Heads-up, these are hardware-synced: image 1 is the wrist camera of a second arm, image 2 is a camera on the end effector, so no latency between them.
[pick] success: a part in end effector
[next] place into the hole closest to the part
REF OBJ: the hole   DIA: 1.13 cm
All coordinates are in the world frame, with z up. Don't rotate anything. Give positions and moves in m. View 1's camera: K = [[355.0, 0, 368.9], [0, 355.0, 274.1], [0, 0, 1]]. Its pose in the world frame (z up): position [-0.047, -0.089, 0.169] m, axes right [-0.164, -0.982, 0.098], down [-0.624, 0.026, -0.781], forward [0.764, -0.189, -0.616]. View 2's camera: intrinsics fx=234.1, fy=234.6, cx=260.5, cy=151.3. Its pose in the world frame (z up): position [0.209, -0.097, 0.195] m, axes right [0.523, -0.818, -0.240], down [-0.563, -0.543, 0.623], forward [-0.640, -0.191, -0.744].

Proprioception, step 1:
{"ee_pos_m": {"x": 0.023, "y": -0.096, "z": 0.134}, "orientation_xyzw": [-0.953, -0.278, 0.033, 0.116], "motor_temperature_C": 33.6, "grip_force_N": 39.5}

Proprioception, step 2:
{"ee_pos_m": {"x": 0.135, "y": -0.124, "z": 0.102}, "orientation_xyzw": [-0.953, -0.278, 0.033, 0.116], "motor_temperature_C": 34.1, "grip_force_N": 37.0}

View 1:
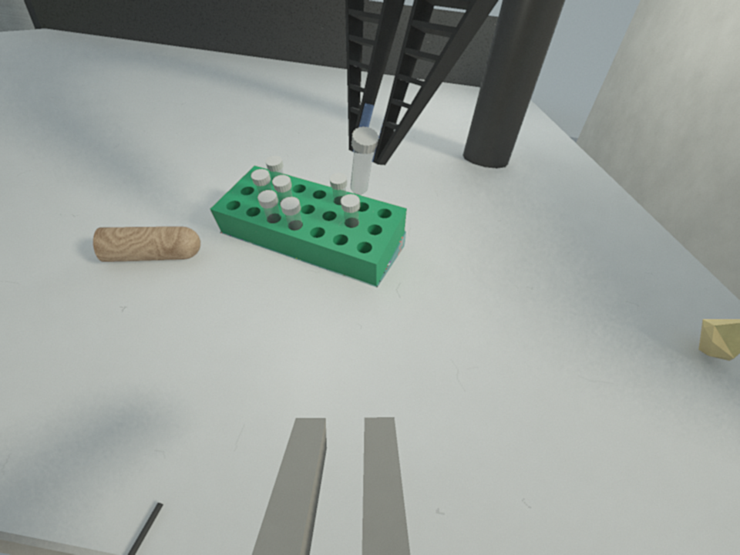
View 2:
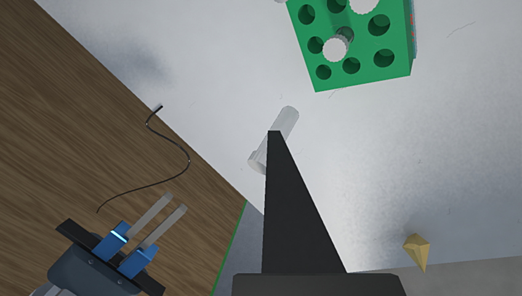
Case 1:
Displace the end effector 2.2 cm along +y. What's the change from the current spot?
{"x": 0.000, "y": 0.022, "z": 0.000}

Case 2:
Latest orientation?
[-0.953, -0.278, 0.033, 0.116]

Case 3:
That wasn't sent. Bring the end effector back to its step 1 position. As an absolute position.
{"x": 0.023, "y": -0.096, "z": 0.134}
